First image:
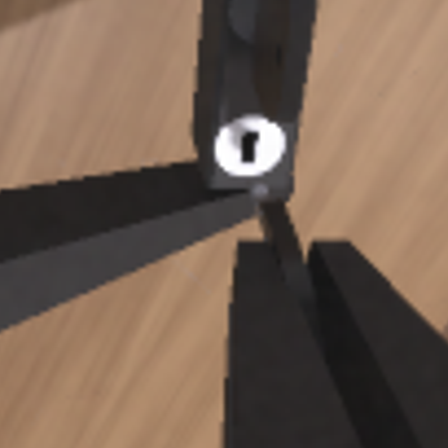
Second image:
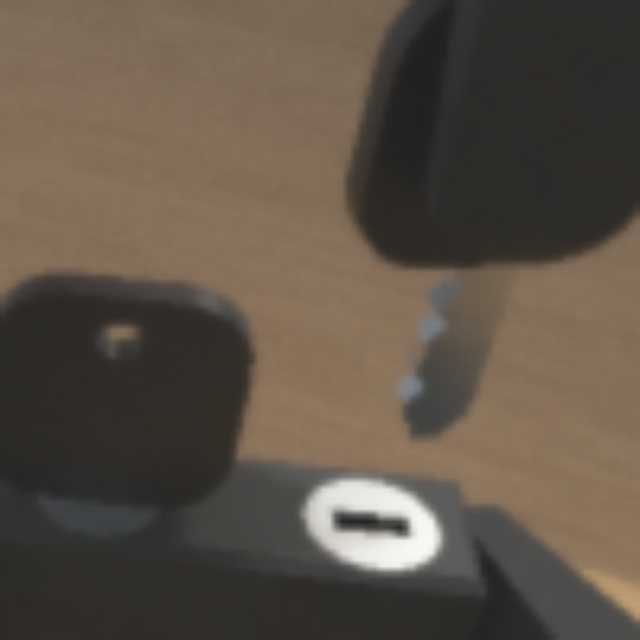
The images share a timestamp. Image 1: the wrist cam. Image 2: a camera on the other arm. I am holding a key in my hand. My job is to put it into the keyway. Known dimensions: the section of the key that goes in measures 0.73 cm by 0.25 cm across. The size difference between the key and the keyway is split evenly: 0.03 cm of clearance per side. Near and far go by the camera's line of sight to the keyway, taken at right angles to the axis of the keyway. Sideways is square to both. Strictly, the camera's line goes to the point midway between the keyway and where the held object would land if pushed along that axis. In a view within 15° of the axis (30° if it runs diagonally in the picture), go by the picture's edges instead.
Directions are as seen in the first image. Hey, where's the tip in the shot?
(256, 186)

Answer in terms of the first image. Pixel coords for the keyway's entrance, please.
(249, 146)

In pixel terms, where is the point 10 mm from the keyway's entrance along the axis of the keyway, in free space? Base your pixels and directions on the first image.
(258, 171)

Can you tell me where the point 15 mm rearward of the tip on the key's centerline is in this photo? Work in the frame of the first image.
(271, 230)

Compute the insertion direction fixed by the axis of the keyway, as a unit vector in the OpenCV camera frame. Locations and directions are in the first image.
[0.00, -0.55, 0.84]

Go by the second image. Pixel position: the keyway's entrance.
(371, 523)

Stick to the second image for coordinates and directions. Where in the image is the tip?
(418, 431)

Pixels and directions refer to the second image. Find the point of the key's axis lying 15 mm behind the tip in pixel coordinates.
(461, 301)

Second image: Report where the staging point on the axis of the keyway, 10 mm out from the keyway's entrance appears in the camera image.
(395, 449)

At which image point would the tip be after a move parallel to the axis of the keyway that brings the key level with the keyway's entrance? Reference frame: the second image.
(385, 530)

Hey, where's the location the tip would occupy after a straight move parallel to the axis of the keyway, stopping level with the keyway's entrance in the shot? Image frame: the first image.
(244, 152)

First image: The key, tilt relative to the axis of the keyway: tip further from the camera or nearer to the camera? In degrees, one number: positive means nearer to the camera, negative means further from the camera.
0

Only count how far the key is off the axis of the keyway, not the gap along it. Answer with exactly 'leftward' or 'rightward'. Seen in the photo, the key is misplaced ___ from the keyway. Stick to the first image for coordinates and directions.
leftward

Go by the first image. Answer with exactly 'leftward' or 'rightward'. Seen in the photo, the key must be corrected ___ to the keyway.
rightward

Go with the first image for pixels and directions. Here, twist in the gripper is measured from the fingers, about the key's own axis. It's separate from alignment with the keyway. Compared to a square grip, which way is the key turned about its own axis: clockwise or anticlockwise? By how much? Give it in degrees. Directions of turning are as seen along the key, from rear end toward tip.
Anticlockwise, 15°

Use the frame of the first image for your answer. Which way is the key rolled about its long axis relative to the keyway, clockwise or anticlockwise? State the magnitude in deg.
Anticlockwise, 15°

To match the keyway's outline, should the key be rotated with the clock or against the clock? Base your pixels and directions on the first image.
with

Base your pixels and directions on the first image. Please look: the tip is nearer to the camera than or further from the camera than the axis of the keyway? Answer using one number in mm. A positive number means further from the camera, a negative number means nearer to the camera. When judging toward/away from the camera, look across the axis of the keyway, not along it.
1

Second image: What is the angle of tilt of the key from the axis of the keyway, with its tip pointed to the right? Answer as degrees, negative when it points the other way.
0
